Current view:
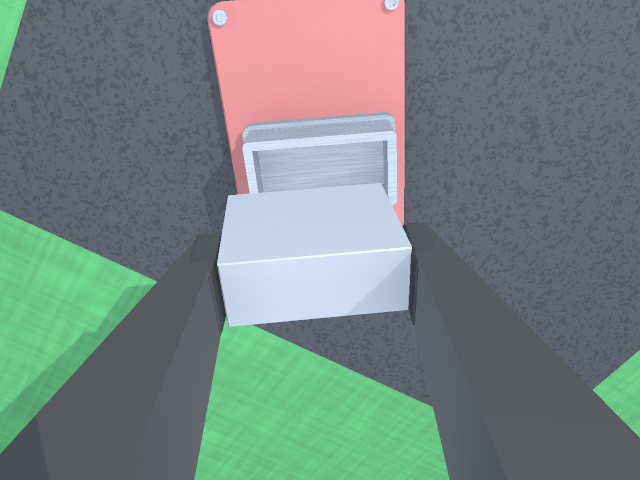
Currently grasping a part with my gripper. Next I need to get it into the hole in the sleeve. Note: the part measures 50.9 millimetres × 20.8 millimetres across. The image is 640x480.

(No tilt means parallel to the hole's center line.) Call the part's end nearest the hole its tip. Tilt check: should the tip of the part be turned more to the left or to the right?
right

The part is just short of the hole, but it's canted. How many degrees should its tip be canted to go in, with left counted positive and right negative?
-4°

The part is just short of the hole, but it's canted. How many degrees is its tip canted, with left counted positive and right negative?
+4°

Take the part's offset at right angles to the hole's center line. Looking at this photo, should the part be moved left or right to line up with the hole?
It should be moved right.

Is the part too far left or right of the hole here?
left

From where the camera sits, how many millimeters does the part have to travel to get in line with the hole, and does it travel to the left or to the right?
5.9 mm, to the right

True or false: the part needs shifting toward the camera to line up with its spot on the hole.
False

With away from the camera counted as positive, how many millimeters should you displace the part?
4.5 mm

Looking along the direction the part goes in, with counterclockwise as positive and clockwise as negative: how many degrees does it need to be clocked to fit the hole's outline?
2°
